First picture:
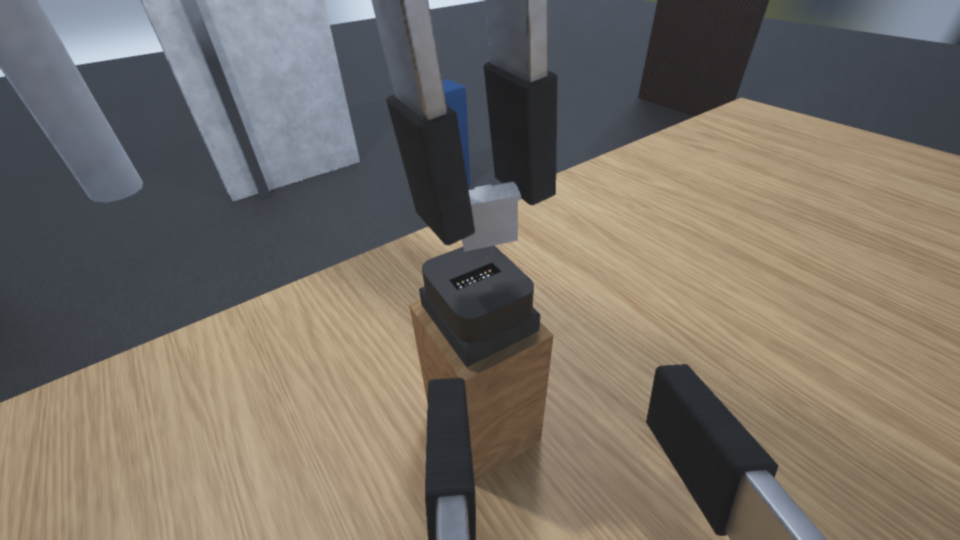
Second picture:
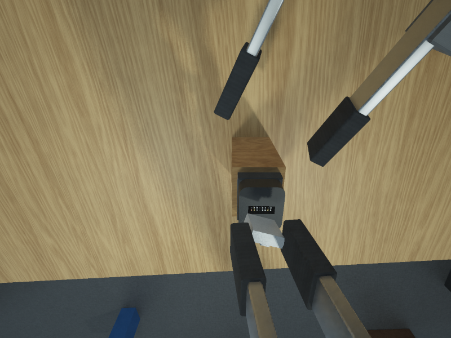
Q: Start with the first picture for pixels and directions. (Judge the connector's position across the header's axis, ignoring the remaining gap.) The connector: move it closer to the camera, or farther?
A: Farther

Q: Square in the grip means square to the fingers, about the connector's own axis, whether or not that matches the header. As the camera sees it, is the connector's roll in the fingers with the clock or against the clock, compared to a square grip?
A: with the clock

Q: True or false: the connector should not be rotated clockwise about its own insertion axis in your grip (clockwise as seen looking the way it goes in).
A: True

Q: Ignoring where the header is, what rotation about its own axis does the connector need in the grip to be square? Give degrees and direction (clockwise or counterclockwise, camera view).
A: 19° counterclockwise

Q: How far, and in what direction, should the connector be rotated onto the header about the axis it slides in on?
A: 19 degrees counterclockwise

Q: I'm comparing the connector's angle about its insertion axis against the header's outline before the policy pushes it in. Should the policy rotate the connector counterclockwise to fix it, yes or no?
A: Yes.

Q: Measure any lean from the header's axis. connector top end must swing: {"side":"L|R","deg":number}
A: {"side":"R","deg":2}

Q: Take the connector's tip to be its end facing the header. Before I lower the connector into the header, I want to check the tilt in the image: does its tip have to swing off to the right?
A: No

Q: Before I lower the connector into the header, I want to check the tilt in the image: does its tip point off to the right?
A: Yes

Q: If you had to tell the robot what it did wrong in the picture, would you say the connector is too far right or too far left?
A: I'd say it's too far right.

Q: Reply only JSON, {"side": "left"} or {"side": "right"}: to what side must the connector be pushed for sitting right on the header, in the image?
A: {"side": "left"}

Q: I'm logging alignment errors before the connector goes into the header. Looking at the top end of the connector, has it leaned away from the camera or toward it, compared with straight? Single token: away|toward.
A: toward

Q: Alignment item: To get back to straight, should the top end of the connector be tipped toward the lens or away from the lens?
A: The top end should be tipped 10° away from the lens.
